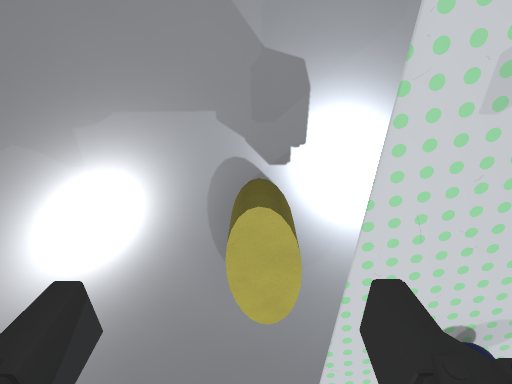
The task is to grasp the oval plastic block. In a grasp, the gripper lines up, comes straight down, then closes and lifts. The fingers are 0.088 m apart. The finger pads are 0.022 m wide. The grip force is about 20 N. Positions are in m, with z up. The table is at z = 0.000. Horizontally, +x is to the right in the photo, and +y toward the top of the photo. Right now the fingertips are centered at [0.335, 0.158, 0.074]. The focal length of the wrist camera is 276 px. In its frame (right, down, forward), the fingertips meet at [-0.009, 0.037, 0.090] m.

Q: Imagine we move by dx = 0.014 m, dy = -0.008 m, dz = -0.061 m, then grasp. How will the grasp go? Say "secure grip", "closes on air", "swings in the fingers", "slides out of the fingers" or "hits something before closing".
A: secure grip

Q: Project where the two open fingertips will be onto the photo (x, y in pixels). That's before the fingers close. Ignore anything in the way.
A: [184, 222] and [349, 221]

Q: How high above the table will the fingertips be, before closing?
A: 0.014 m

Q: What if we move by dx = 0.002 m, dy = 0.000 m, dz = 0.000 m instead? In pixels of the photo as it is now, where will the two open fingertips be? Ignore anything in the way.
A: [100, 307] and [370, 306]
